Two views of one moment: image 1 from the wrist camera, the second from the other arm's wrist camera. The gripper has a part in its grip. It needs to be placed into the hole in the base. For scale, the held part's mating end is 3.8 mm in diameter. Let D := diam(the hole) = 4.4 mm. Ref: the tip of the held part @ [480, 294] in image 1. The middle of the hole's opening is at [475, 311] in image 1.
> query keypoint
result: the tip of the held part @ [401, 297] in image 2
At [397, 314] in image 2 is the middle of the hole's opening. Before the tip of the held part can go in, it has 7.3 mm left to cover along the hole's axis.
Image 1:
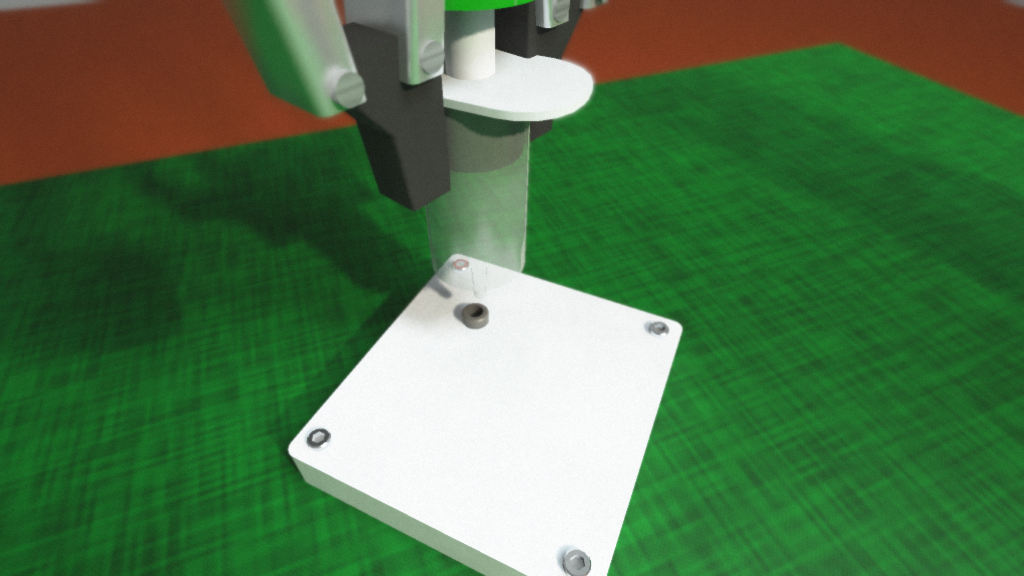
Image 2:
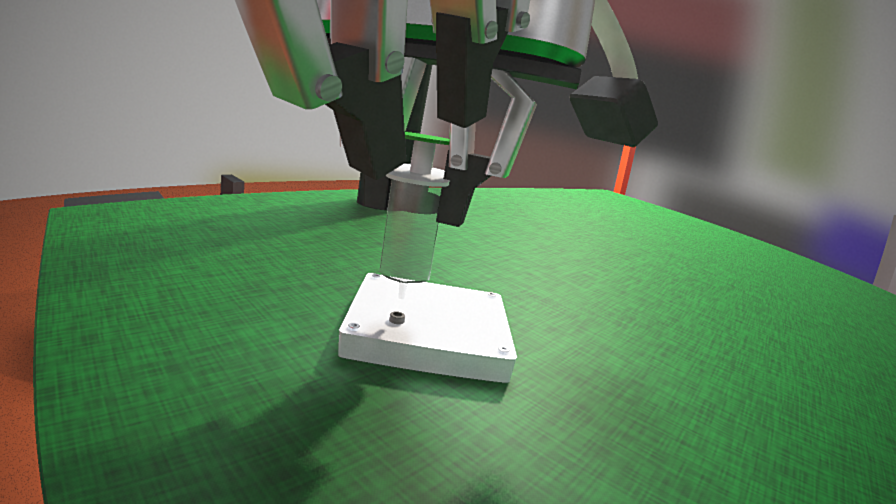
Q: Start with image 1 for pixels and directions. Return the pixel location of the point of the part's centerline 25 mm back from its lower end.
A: [476, 213]
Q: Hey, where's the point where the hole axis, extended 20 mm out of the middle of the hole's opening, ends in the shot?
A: [472, 253]
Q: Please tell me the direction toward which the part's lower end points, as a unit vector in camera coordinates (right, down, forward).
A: [0.00, 0.72, 0.70]
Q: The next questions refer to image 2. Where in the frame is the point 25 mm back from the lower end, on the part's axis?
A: [408, 244]
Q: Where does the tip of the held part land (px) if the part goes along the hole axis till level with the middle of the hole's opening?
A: [399, 312]
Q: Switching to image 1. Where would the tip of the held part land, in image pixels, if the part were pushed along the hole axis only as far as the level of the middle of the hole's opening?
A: [480, 314]
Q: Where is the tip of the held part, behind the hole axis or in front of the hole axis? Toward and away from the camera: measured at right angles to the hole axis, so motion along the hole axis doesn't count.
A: In front
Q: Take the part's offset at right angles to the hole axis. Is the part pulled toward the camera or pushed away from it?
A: pulled
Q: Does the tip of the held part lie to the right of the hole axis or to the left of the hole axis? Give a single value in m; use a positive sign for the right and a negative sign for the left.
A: 0.0015
